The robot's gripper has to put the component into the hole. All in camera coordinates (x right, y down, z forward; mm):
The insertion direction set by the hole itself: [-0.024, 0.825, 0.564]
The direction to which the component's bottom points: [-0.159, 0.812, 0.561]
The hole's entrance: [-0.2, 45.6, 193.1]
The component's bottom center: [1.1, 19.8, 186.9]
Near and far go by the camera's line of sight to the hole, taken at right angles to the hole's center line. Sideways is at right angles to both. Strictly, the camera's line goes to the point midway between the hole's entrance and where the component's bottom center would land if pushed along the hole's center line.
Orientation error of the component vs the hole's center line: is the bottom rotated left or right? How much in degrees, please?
left, 7.8°
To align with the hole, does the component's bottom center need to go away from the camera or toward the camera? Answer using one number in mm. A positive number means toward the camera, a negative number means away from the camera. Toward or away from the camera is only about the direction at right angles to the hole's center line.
9.5
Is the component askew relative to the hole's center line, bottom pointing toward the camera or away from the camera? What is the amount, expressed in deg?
away, 0.1°
